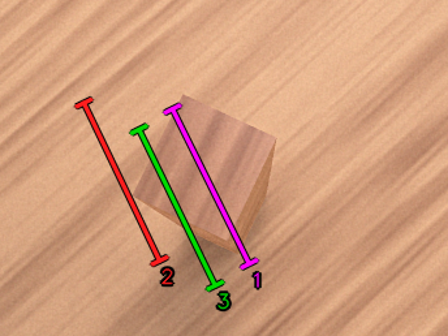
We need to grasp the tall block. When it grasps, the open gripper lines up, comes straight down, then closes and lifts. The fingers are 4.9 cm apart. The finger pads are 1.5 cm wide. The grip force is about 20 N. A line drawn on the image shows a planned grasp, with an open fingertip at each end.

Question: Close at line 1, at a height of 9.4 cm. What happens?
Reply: It's held firmly, and lifts cleanly.
